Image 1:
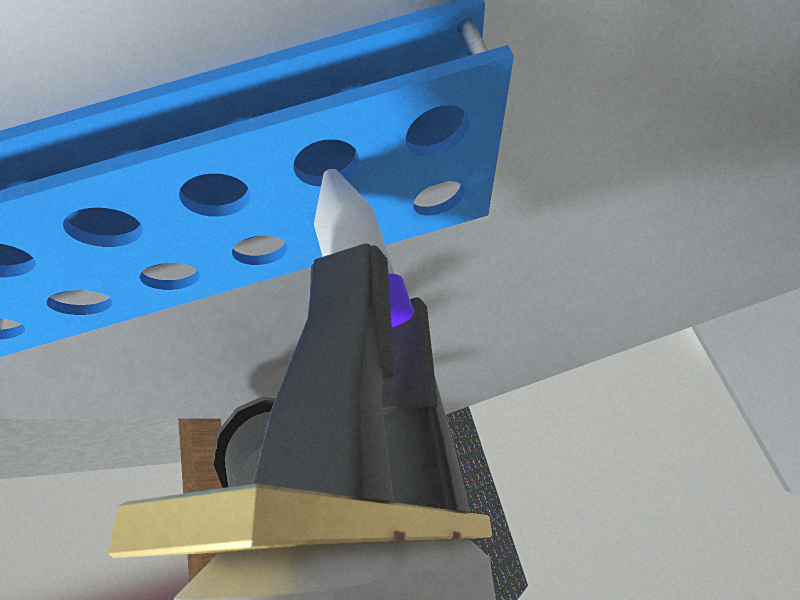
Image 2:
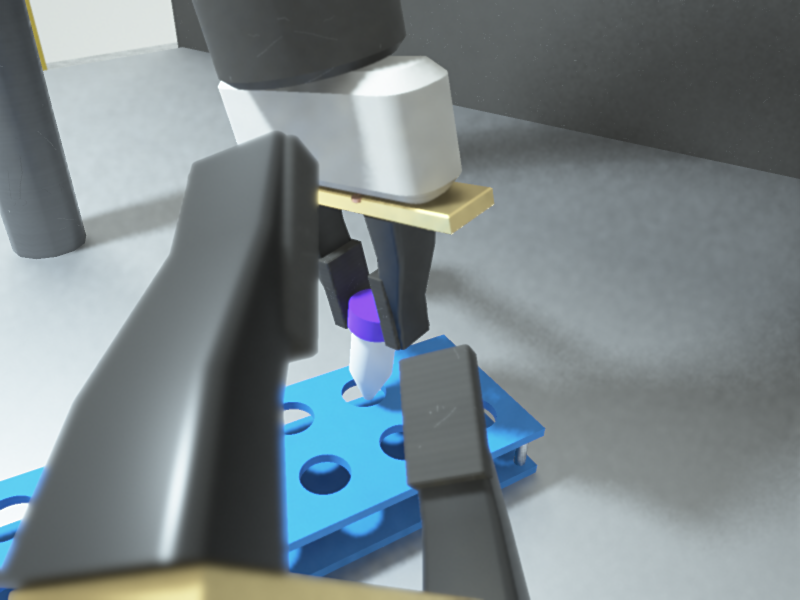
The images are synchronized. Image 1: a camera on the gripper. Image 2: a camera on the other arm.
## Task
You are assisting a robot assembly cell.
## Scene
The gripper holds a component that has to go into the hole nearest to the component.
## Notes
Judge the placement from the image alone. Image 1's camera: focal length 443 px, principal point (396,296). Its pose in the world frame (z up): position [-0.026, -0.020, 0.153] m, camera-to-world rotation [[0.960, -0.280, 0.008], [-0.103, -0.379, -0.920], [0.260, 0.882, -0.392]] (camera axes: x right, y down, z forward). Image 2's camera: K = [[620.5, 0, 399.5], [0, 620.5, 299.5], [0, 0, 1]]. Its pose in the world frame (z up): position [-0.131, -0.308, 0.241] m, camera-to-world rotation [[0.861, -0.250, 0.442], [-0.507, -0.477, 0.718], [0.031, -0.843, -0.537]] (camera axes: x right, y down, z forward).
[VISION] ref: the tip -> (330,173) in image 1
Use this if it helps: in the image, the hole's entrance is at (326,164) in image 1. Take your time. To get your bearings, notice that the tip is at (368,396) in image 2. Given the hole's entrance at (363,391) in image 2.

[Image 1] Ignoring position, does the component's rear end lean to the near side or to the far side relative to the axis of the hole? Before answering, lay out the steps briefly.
Tip at (330,173)
20 mm back along its center line: (347,229)
If it were straight, that would be at (344,227)
The difference has a component of 3.4 px to the far side
At about 1.93 px/mm, that's 3.4 / 1.93 = 1.8 mm
Its rear end leans asin(1.8 / 20) = 5° that way, so its tip points to the near side
Final answer: far side
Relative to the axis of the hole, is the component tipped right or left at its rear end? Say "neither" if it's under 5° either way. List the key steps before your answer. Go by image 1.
Tip at (330,173)
20 mm back along its center line: (347,229)
If it were straight, that would be at (344,227)
The difference has a component of 2.2 px right
At about 3.48 px/mm, that's 2.2 / 3.48 = 0.6 mm
Its rear end leans asin(0.6 / 20) = 2° that way, so its tip points left
Final answer: neither
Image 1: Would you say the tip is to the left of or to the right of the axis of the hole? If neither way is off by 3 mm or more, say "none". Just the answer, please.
none
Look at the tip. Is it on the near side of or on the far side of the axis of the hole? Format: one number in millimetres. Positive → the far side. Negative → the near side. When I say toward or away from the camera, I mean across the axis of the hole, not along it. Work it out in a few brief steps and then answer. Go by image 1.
Image 1: tip at (330,173), hole at (326,164)
Image 2: tip at (368,396), hole at (363,391)
Let g be the gap along the axis, d the offset away from image 1's camera, and s the offset to the right in image 1
s ≈ 0.4 mm
In image 1 it looks 2.8 mm out along the axis: 0.75 g + 0.66 d = 2.8
In image 2 it looks -2.0 mm out along the axis: 0.76 g - 0.6 d + 0.26 s = -2.0
Solving: g = 0.3 mm, d = 3.9 mm
Final answer: 3.9
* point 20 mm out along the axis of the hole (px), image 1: (341,219)
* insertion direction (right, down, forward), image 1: [-0.26, -0.88, 0.39]
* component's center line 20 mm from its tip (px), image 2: (371,361)
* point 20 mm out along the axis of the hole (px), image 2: (363,355)
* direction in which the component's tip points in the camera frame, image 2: [-0.10, 0.80, 0.59]
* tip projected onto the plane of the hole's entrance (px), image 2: (368,396)
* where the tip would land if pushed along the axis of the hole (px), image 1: (330,172)
